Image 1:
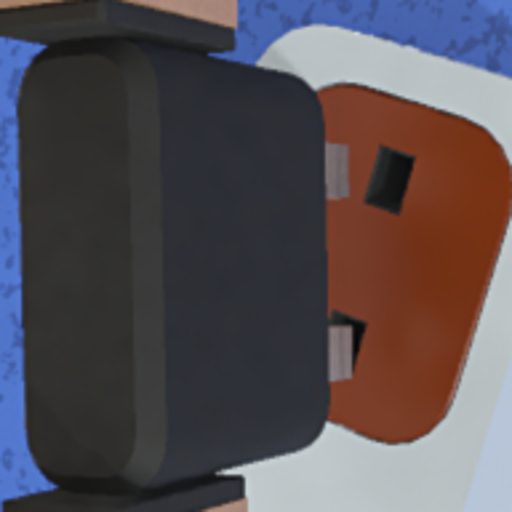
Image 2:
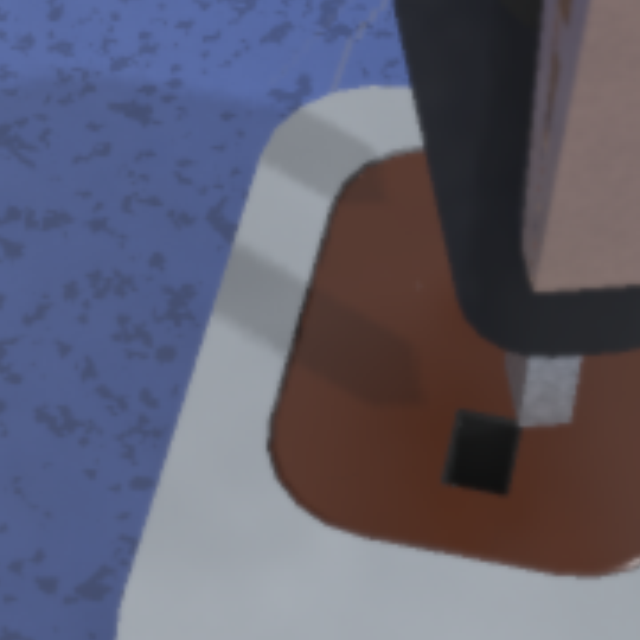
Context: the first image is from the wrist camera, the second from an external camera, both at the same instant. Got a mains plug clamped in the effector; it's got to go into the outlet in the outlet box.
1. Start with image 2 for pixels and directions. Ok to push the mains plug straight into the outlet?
No. Twist the mains plug 20° clockwise, as seen from its tail end. Then push it straight in.
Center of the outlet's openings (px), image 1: [365, 262]
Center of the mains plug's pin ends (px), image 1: [337, 262]
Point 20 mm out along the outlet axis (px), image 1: [283, 265]
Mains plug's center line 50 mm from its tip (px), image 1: [76, 267]
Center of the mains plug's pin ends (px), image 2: [511, 289]
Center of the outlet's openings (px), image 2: [505, 347]
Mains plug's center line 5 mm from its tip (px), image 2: [517, 247]
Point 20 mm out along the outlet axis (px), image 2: [527, 181]
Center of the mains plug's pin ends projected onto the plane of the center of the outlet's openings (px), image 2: [504, 345]
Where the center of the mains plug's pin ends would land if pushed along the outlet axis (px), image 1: [364, 261]
